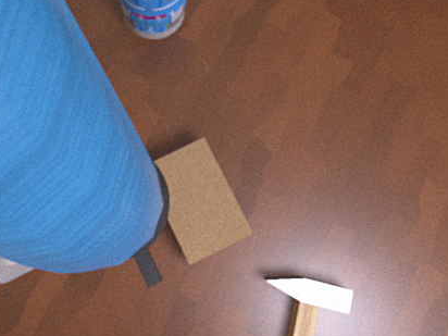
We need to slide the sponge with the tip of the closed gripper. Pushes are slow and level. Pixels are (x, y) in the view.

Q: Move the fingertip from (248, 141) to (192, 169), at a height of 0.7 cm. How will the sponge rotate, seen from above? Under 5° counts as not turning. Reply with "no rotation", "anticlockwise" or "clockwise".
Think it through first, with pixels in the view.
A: In the view, it goes mostly left.
The center of mass is at (196, 200).
The push's line passes above the center of mass.
Pushing left, above the center of mass, turns it counterclockwise.
Answer: anticlockwise
